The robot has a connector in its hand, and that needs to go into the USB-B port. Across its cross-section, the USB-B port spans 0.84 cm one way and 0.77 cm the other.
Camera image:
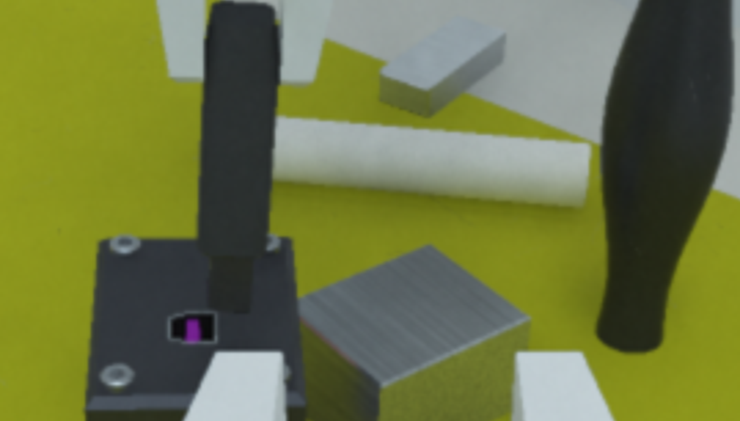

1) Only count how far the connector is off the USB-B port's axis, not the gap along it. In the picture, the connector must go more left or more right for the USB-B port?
More left

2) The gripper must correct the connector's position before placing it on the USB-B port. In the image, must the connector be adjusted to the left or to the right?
To the left

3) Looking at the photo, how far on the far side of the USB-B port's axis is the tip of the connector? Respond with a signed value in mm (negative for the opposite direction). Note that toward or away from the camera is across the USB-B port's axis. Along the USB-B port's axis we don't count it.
-2

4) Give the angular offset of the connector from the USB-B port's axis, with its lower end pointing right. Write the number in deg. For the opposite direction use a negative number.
-3

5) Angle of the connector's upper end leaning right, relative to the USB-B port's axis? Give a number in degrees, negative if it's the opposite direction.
3

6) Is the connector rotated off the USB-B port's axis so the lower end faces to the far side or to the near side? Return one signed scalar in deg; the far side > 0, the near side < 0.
-4

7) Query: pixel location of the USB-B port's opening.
[192, 327]

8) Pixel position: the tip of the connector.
[228, 301]

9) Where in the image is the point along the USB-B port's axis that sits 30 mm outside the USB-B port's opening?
[187, 184]

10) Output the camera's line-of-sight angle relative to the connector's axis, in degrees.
57 degrees

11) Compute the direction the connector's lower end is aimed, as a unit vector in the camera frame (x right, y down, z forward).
[-0.10, 0.82, 0.56]

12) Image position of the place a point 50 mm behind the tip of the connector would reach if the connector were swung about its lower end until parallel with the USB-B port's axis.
[224, 42]

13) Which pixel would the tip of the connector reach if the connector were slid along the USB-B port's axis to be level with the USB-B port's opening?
[229, 333]
